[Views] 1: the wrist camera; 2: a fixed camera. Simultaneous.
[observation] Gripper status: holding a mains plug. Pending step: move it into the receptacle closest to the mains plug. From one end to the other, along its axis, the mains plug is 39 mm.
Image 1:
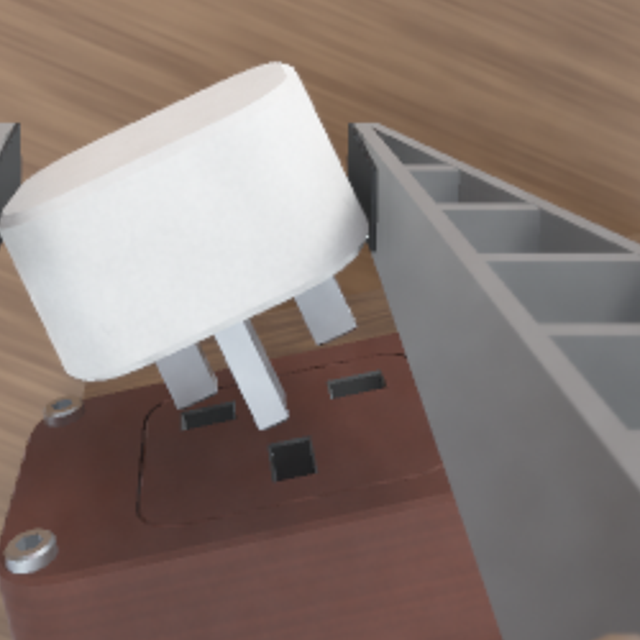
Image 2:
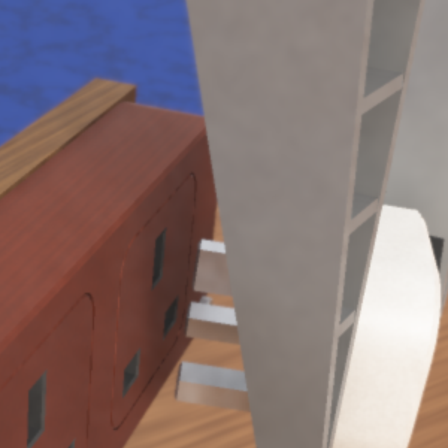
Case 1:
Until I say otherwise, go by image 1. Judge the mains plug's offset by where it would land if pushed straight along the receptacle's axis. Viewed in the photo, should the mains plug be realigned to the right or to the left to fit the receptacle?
Right
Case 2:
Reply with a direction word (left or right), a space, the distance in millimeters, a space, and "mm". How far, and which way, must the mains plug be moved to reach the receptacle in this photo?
right 1 mm
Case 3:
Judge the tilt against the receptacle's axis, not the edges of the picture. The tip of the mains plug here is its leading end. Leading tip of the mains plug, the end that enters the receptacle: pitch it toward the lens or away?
Away
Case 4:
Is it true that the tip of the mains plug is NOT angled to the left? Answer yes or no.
yes
